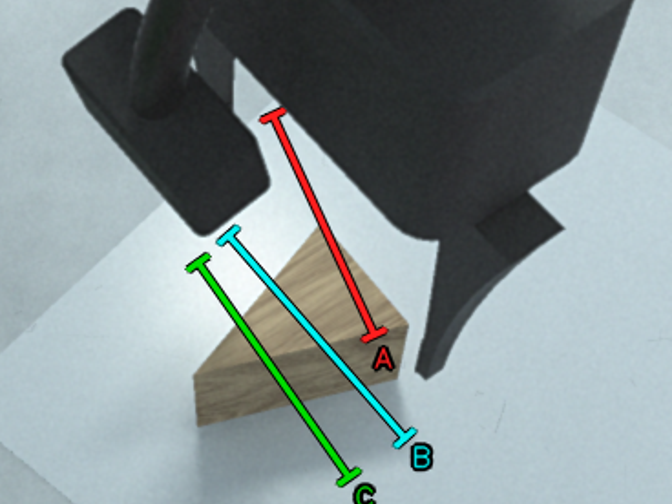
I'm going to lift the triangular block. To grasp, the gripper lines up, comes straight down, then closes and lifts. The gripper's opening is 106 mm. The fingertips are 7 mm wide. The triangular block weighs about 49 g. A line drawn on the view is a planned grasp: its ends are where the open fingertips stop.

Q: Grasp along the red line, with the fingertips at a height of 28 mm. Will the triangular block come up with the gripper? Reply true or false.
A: false
